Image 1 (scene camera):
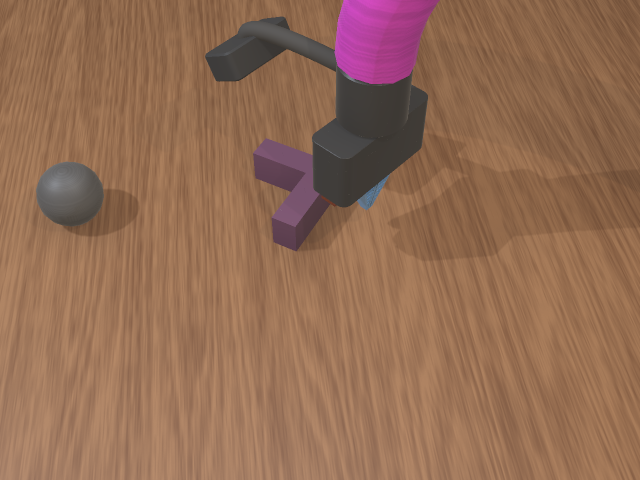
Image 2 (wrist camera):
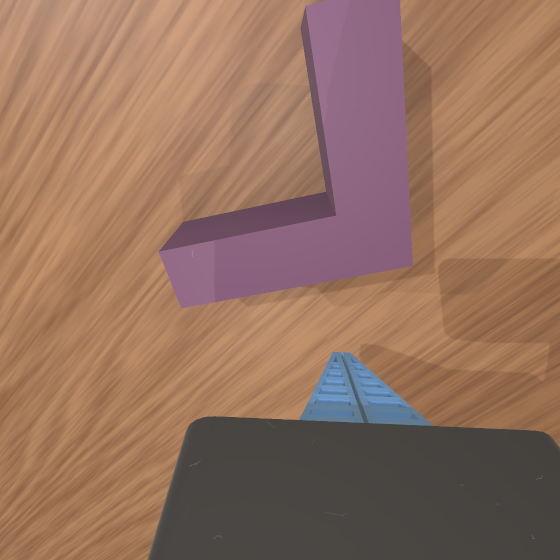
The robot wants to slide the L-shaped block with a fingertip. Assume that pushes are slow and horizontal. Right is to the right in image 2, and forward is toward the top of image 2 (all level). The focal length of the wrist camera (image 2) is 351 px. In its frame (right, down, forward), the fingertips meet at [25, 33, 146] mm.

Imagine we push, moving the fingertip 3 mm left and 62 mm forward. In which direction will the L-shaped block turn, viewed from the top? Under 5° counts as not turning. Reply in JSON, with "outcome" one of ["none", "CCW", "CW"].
{"outcome": "CCW"}

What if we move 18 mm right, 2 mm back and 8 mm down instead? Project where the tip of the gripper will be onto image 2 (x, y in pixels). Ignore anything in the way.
[378, 350]

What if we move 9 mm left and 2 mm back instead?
[317, 362]
